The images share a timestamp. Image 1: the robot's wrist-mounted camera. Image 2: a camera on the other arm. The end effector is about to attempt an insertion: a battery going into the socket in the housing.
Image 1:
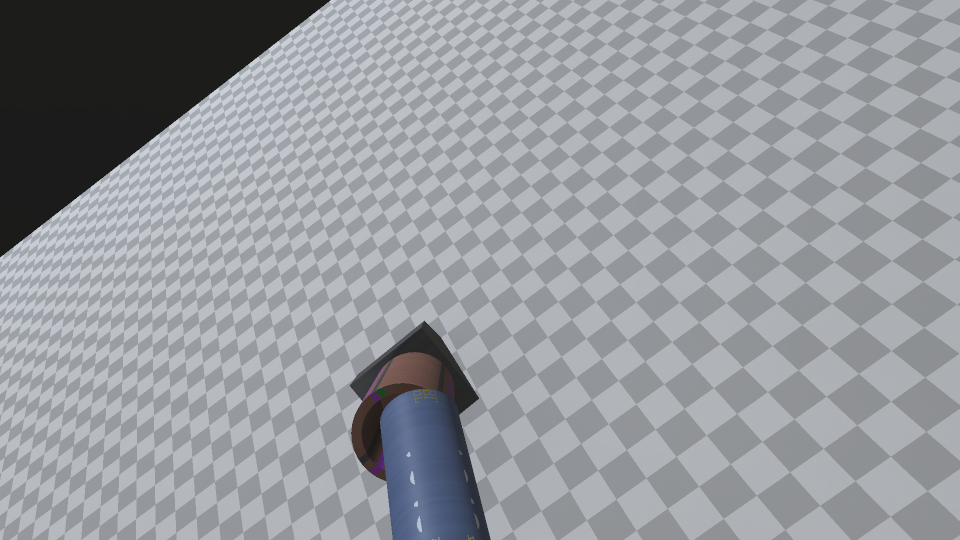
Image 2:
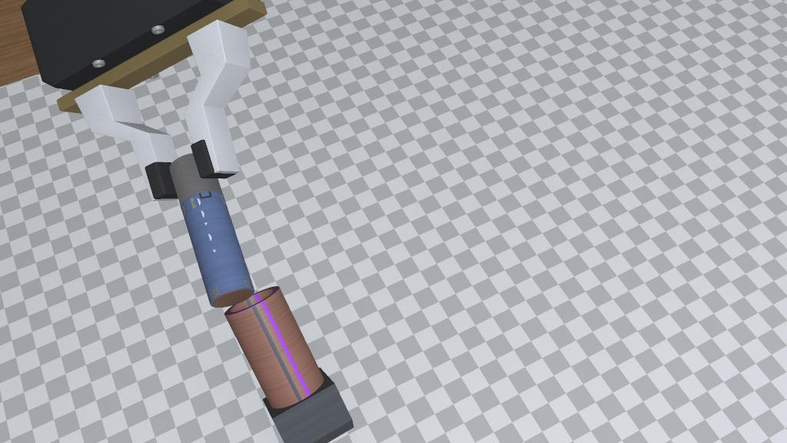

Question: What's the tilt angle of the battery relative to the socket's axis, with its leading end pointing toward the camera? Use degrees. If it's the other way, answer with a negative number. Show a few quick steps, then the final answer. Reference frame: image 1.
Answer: Leading end at (419, 418)
30 mm back along its center line: (438, 524)
If it were straight, that would be at (409, 460)
The difference has a component of 62.7 px away from the camera
At about 5.13 px/mm, that's 62.7 / 5.13 = 12.2 mm
Its back end leans asin(12.2 / 30) = 24° that way, so its leading end points toward the camera
So: 24
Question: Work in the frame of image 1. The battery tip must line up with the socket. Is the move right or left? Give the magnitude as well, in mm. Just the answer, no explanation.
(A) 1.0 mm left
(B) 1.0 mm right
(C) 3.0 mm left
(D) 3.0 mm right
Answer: C
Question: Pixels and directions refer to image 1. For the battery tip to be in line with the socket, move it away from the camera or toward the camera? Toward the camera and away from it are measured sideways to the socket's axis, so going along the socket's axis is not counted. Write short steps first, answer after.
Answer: Image 1: leading end at (419, 418), socket at (402, 433)
Image 2: leading end at (232, 298), socket at (252, 300)
Let g be the gap along the axis, d the offset away from image 1's camera, and s the offset to the right in image 1
s ≈ 3.0 mm
In image 1 it looks -4.4 mm out along the axis: 0.29 g + 0.96 d - 0.03 s = -4.4
In image 2 it looks 4.1 mm out along the axis: 0.98 g + 0.11 d + 0.14 s = 4.1
Solving: g = 4.4 mm, d = -5.8 mm
So: away
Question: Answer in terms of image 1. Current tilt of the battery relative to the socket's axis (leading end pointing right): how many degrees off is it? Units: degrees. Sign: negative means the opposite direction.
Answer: -17
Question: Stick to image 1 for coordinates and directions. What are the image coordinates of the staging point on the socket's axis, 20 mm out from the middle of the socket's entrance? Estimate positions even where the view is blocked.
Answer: (394, 461)
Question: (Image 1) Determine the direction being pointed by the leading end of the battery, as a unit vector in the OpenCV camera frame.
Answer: [-0.20, -0.51, 0.84]
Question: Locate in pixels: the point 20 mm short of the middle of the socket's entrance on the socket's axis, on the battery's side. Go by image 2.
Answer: (230, 256)
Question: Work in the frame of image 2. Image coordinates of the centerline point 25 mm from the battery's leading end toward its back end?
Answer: (215, 244)
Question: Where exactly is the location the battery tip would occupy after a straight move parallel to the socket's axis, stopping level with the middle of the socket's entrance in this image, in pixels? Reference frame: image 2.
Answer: (237, 308)
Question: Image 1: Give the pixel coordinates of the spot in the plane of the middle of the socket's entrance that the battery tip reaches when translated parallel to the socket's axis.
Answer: (420, 413)
